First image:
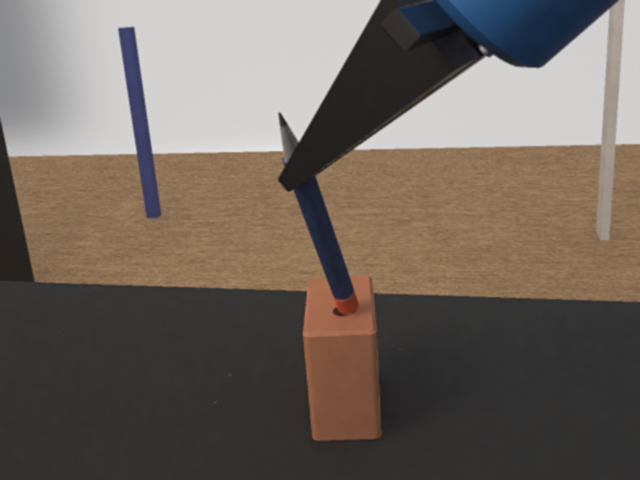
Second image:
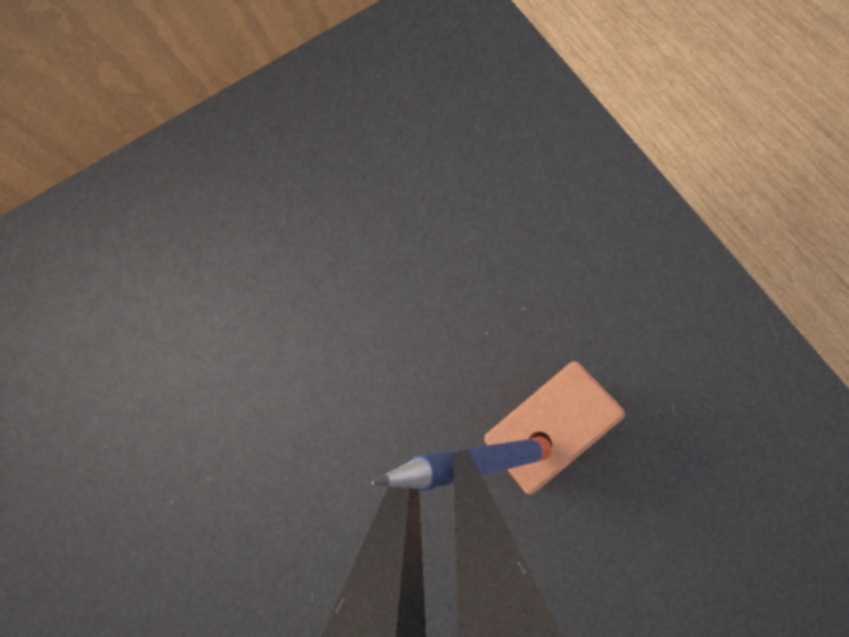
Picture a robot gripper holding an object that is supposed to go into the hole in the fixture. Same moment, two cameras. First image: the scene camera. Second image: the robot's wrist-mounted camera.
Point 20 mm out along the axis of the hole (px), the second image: [538, 443]
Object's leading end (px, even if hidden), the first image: [348, 306]
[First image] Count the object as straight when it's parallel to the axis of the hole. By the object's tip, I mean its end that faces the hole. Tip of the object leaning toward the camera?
No
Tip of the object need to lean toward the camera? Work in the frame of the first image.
Yes
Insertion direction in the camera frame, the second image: [0.26, 0.25, 0.93]
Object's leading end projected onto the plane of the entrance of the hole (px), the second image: [541, 448]
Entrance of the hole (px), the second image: [539, 443]
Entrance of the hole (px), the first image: [344, 310]
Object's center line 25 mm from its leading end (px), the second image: [515, 453]
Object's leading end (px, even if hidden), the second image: [541, 448]
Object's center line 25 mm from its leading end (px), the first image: [335, 268]
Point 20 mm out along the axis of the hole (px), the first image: [341, 270]
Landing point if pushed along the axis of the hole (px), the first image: [348, 311]
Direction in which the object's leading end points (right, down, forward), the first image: [0.26, 0.71, 0.66]
